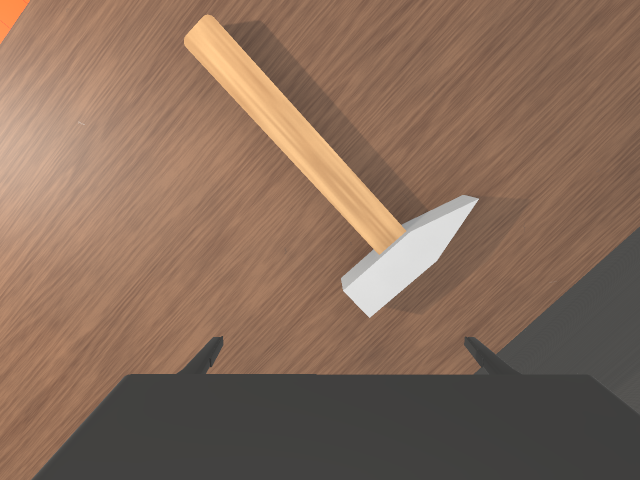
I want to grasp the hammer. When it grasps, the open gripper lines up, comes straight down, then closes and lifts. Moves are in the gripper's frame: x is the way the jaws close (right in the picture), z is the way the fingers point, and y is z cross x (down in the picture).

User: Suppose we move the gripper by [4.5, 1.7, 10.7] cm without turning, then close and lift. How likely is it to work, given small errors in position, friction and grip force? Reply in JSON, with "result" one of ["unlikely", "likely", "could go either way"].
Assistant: {"result": "unlikely"}
